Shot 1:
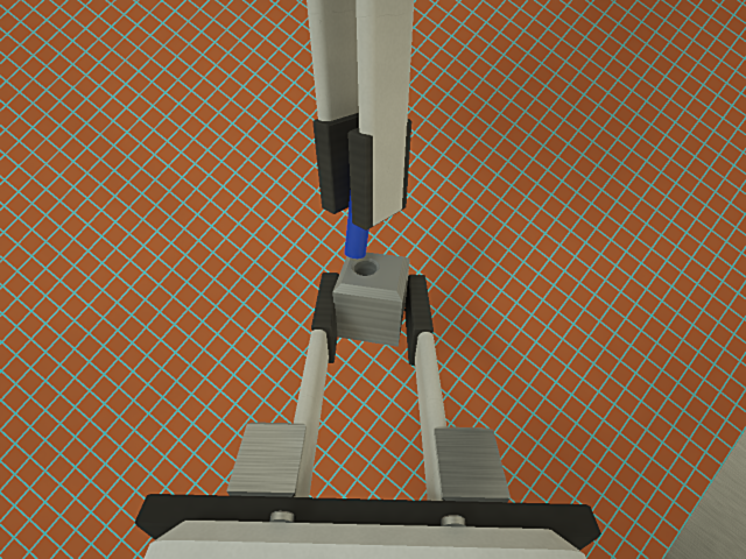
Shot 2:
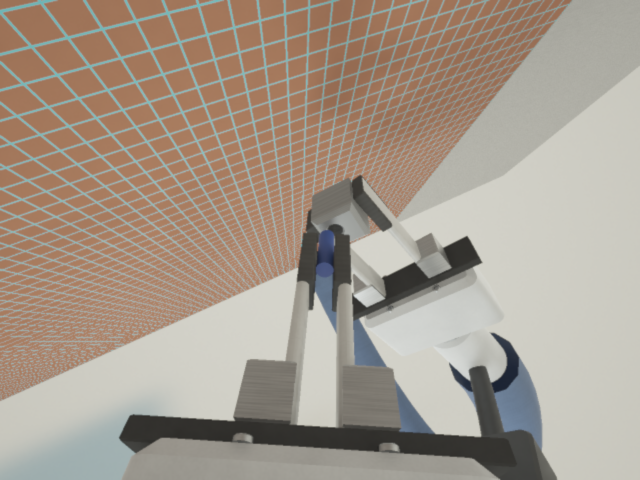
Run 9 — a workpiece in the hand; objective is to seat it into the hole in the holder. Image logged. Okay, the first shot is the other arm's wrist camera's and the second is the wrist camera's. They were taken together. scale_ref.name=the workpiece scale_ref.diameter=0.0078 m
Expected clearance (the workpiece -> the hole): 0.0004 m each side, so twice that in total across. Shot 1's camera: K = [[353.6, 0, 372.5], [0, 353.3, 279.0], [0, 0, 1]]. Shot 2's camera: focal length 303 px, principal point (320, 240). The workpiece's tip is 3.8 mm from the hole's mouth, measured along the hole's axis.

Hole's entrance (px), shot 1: (365, 266)
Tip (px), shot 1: (355, 253)
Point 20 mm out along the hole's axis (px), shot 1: (365, 219)
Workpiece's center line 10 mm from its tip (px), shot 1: (358, 228)
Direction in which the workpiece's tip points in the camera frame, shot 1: [-0.13, 0.85, 0.51]
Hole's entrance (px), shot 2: (335, 231)
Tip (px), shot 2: (326, 236)
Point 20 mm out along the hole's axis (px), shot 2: (336, 257)
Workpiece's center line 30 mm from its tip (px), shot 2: (324, 268)
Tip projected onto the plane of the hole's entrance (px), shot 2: (326, 231)
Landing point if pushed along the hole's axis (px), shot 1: (355, 261)
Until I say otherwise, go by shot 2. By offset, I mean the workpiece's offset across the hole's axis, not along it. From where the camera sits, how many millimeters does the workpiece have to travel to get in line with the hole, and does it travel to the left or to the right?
4.6 mm, to the right
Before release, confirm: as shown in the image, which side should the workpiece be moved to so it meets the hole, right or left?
Right
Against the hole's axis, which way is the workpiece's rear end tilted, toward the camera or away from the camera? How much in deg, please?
Toward, 13°
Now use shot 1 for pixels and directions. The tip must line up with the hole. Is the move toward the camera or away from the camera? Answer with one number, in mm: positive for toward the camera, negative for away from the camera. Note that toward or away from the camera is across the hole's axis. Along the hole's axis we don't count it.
2.8
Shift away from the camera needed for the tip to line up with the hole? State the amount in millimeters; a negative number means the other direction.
-2.8
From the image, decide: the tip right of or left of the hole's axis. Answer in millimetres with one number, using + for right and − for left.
-3.7
